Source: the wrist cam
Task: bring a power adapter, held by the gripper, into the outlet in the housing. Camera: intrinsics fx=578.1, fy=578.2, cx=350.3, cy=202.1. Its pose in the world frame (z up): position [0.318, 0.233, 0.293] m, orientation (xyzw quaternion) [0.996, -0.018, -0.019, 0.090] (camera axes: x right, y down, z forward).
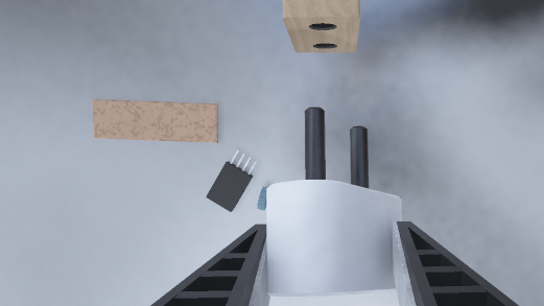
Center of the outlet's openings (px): (324, 37)
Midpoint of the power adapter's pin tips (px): (338, 118)
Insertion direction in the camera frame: [-0.01, -1.00, -0.05]
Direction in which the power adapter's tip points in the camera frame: [-0.02, -0.99, 0.13]
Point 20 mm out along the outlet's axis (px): (325, 124)
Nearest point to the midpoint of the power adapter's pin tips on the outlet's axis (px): (325, 120)
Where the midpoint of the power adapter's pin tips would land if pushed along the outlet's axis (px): (336, 34)
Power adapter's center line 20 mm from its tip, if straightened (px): (339, 206)
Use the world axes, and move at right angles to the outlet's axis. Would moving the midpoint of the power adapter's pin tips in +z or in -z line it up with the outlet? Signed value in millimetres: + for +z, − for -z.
-2.3
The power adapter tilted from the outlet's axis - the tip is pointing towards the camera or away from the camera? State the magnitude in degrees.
10° away
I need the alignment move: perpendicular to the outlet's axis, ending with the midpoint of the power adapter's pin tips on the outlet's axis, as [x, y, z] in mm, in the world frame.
[-3.1, -0.2, -2.3]
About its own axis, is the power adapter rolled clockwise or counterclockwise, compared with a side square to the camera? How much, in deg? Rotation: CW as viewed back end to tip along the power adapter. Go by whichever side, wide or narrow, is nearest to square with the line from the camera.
32° counterclockwise
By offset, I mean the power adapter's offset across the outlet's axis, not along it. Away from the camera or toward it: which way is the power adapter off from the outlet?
toward
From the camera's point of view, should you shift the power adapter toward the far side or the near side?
The far side
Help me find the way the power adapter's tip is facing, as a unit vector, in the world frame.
[0.01, 0.95, -0.30]
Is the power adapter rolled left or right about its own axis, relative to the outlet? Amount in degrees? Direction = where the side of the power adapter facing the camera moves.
31° left
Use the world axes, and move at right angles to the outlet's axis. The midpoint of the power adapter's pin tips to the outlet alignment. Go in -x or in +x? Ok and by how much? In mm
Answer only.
3.1 mm -x
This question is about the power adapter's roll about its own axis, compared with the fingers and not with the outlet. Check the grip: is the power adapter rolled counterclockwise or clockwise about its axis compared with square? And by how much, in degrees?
31° counterclockwise
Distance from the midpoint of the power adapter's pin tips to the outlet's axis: 3.9 mm
